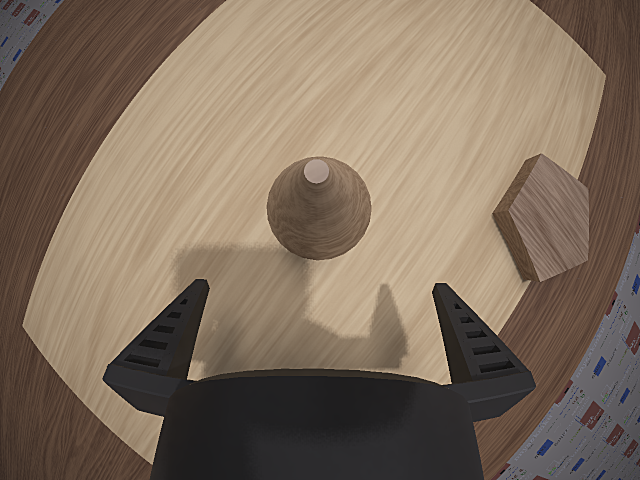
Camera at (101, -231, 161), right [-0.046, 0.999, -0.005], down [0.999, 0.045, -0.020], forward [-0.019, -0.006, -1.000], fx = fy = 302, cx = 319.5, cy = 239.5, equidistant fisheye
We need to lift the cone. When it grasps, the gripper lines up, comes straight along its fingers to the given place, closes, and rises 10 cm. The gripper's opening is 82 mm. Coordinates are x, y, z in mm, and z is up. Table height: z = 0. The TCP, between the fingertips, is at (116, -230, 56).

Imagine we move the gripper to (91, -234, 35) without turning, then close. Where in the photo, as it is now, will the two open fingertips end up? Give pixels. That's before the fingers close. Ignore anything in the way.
(219, 221) and (409, 224)

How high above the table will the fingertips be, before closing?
35 mm

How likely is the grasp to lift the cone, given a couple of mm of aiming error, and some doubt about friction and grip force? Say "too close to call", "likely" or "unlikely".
unlikely

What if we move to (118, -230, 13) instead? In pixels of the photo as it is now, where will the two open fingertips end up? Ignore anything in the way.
(239, 278) and (402, 280)

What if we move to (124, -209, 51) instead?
(268, 309) and (474, 307)

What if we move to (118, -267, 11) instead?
(177, 271) and (330, 277)

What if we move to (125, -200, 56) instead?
(290, 316) and (499, 310)
